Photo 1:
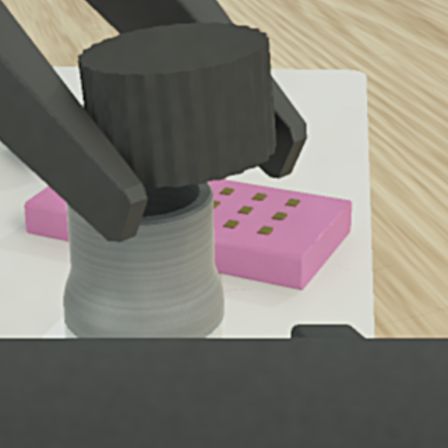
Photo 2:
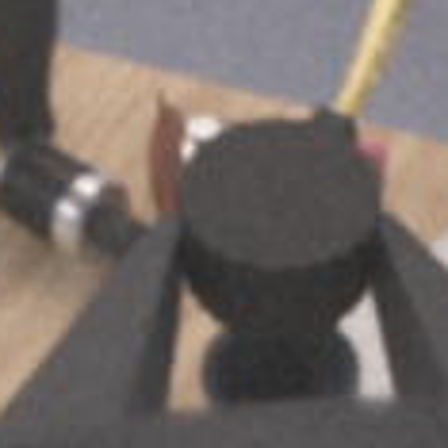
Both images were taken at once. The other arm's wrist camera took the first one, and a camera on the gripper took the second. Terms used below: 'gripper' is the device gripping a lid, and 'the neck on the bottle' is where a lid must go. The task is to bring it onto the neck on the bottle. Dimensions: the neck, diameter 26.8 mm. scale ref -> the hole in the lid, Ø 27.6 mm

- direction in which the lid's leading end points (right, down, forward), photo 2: [0.00, 0.70, 0.71]
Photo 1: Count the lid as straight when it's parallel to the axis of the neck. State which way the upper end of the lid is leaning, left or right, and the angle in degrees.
Left, 4.2 degrees
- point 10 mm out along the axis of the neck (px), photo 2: [279, 330]
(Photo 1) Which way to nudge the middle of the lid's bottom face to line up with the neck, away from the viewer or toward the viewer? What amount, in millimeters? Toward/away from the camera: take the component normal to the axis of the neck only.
away, 10.3 mm
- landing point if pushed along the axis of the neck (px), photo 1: [183, 214]
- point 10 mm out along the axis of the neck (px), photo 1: [137, 140]
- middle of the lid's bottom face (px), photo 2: [277, 263]
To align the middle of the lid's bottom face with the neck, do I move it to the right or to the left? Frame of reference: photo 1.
left
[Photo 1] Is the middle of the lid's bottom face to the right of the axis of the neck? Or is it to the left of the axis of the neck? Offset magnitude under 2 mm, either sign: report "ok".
right
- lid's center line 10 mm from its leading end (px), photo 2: [278, 223]
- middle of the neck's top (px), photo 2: [280, 368]
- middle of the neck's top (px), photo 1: [139, 191]
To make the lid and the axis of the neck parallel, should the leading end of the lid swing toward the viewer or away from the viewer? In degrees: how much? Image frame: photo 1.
away, 1.9 deg
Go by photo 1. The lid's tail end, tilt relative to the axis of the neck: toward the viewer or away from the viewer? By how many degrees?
away, 1.9 deg
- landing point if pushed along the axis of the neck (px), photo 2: [279, 308]
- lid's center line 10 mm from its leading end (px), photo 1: [177, 95]
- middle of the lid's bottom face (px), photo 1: [182, 152]
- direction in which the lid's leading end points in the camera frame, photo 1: [0.12, 0.91, 0.39]
